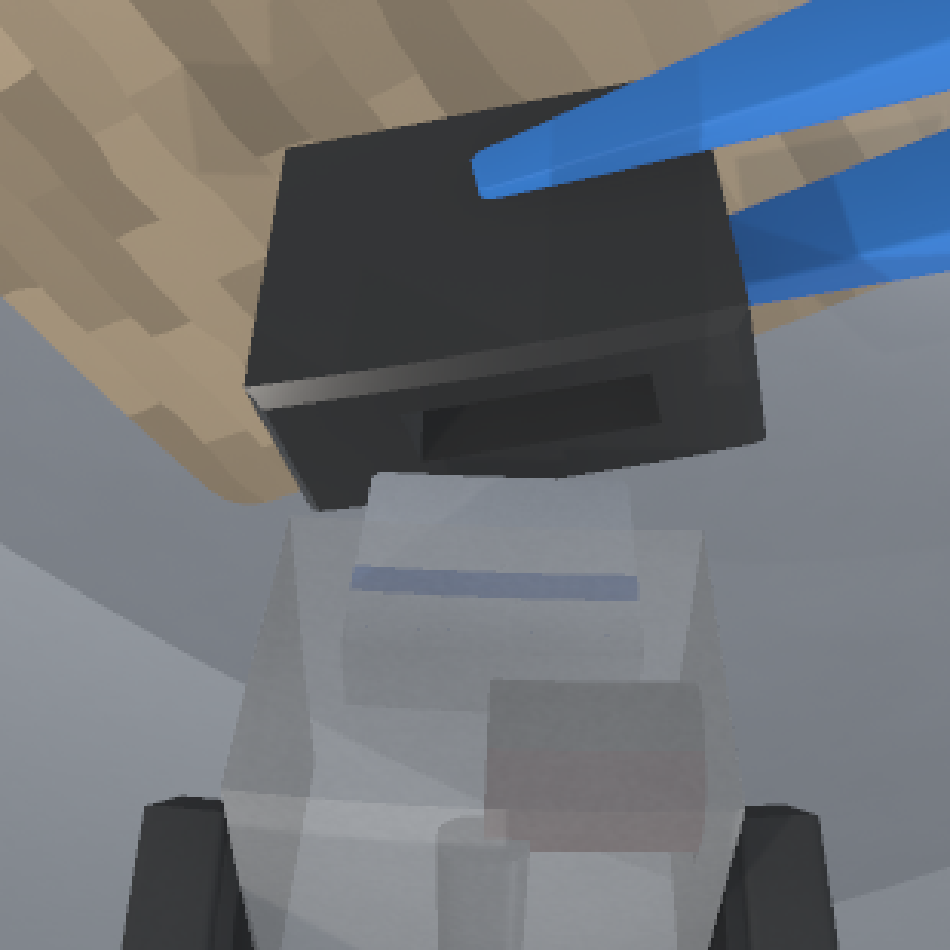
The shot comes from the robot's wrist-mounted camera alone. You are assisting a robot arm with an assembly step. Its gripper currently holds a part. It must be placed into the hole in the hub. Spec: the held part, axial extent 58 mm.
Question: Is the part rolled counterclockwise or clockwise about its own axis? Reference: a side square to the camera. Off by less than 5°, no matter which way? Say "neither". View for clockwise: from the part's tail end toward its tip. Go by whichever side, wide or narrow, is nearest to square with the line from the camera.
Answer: neither
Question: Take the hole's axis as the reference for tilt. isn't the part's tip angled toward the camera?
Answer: no
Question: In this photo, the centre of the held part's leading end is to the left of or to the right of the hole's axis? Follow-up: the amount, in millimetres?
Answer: left, 4.1 mm
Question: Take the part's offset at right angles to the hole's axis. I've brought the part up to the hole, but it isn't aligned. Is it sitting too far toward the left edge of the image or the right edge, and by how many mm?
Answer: The left edge, 4.1 mm
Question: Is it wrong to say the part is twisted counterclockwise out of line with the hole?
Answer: Yes
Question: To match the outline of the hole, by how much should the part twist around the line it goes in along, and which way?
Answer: Anticlockwise, 14°.
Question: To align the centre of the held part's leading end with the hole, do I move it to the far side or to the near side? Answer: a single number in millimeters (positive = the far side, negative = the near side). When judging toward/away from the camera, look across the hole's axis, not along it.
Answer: -4.3
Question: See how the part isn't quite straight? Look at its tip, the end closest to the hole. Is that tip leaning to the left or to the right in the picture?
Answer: Right
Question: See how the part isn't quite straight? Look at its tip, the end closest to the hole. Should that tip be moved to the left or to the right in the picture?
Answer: Left
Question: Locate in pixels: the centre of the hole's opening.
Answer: (532, 419)
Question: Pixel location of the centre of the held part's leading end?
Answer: (499, 505)
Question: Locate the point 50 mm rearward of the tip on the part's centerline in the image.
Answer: (482, 856)
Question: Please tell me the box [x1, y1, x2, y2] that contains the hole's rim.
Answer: [400, 372, 661, 461]
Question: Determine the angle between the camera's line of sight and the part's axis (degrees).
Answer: 39°
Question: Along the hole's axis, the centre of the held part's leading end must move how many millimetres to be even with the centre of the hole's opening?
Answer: 9.3 mm
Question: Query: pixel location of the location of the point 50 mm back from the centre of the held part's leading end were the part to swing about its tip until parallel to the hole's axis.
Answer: (509, 916)
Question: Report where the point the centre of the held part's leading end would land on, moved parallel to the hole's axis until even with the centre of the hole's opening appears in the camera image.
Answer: (498, 443)
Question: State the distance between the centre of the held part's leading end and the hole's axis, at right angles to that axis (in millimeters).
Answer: 6.0 mm
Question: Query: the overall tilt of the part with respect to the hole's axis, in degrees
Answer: 15°
